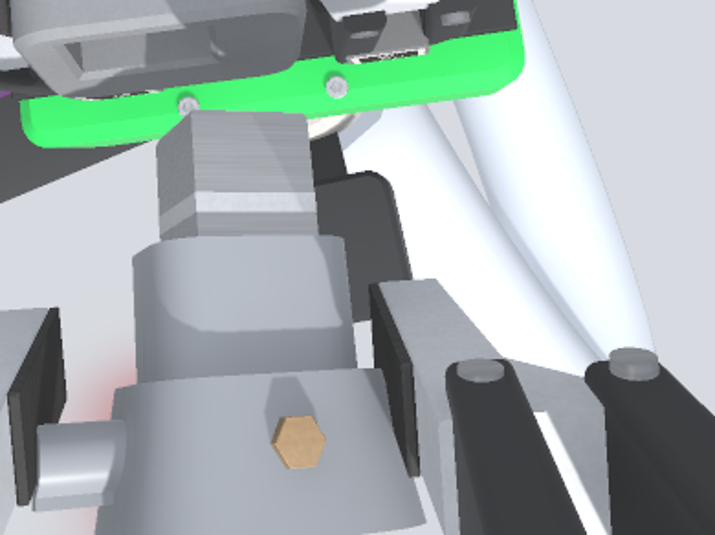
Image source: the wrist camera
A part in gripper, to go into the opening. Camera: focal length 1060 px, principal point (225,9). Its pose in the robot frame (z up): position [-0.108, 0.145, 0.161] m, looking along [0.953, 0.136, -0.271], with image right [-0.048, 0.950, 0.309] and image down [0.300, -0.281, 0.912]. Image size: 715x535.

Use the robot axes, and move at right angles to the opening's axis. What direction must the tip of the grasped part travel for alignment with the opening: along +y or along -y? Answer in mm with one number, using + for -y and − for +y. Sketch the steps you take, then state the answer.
Move right ≈ -10.7 mm, along [-0.04, 0.98, 0.19]
Move to the far side ≈ -6.7 mm, along [1.00, 0.04, 0.00]
y: -10.7 × 0.98 + -6.7 × 0.04 = -10.8 mm
Answer: 10.8
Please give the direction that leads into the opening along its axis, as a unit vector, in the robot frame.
[-0.01, 0.19, -0.98]
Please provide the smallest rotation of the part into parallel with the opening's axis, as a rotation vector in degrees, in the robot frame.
[-3, 5, 1]
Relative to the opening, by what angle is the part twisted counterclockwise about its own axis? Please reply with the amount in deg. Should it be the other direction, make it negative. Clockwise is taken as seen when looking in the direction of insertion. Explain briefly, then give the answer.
Across its leading end, its midline runs from (175,125) to (280,128)
Matched to the opening, that would run from (172,131) to (284,122)
So it's rolled about 22° clockwise
Answer: -22
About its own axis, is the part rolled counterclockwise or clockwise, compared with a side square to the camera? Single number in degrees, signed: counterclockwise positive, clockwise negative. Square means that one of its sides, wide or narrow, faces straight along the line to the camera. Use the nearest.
-21
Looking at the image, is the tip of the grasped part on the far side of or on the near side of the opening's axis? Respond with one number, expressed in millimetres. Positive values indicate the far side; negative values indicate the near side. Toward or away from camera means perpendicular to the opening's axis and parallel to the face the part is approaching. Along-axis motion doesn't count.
6.7
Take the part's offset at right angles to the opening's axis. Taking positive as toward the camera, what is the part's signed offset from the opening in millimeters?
-6.7 mm
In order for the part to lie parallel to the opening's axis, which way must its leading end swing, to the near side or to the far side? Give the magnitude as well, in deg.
Near side, 5°
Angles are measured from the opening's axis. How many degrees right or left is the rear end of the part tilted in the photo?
3° left.
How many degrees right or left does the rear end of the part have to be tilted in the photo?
3° right.
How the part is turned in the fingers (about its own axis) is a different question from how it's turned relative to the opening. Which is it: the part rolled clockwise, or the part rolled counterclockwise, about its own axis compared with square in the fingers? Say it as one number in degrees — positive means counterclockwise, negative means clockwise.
-22
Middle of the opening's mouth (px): (141,54)
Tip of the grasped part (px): (228,126)
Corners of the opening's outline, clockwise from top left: (60,46), (207,27), (213,62), (83,78)
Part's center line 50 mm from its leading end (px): (257,524)
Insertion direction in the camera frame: [-0.12, -0.95, 0.28]
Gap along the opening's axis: 10.0 mm
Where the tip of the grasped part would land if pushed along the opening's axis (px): (220,57)
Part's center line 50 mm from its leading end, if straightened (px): (277,518)
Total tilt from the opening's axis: 6°
